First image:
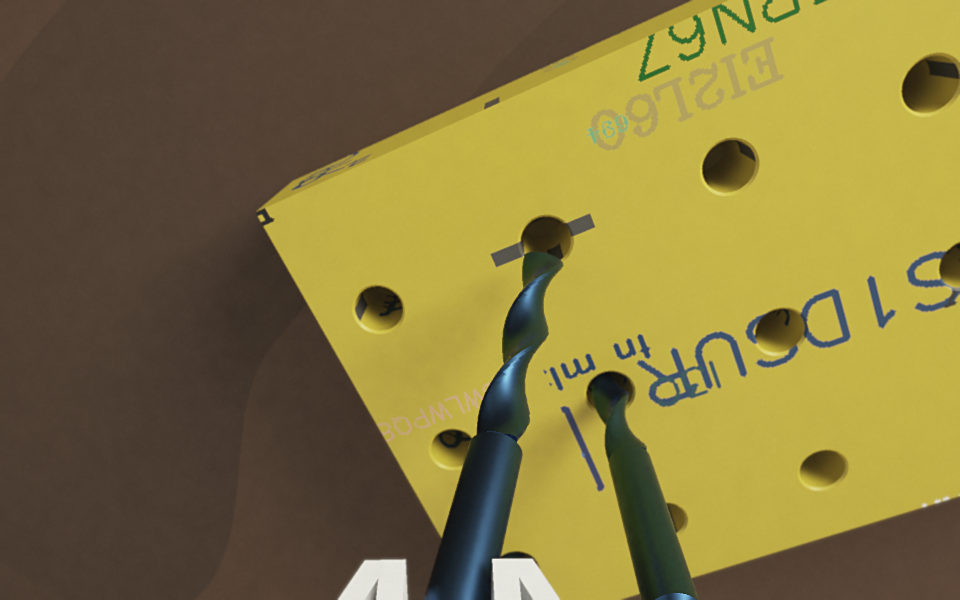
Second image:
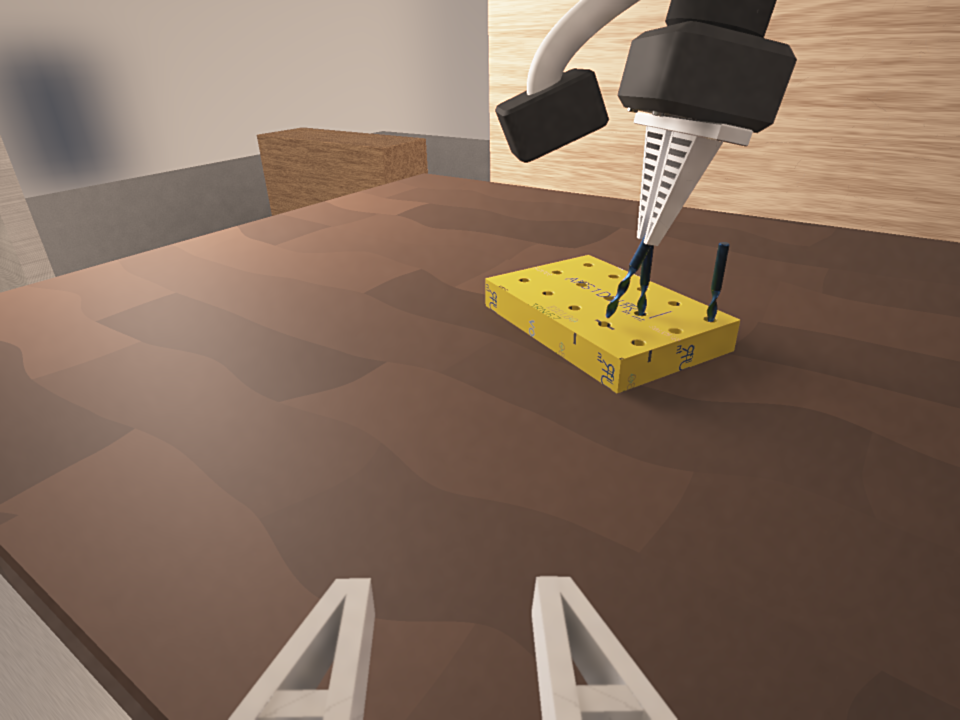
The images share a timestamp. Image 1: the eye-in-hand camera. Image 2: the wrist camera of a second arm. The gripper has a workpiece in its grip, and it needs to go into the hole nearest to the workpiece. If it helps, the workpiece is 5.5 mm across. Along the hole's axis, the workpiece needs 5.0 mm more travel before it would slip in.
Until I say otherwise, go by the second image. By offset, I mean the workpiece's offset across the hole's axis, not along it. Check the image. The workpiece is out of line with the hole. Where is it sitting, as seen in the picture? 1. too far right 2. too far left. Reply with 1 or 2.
1
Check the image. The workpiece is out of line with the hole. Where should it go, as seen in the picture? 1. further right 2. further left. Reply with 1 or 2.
2
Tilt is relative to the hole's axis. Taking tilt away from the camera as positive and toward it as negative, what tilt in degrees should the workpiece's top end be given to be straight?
+5°
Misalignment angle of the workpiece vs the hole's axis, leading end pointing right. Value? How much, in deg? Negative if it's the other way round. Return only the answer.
-20
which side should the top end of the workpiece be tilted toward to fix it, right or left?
left
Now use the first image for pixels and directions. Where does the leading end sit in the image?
(543, 260)
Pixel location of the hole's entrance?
(545, 241)
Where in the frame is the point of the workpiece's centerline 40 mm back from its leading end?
(478, 518)
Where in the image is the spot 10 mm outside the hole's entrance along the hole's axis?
(550, 265)
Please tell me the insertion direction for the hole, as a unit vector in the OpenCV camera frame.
[0.02, -0.38, 0.92]
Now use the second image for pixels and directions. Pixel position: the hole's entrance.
(604, 324)
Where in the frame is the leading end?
(607, 315)
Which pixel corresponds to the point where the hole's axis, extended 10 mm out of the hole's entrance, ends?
(606, 307)
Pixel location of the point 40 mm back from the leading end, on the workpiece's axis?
(641, 252)
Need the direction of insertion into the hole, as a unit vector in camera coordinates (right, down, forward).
[0.02, 0.88, 0.48]
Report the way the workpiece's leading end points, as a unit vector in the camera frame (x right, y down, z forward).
[-0.30, 0.75, 0.59]
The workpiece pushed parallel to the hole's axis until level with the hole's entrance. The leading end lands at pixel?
(606, 324)
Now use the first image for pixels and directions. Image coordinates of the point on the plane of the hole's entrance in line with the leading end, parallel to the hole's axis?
(541, 248)
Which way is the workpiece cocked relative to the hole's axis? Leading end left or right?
right
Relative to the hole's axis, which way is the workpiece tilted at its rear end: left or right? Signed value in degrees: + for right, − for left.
-15
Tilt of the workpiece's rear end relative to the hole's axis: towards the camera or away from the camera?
away
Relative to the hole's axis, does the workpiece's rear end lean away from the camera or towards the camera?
away
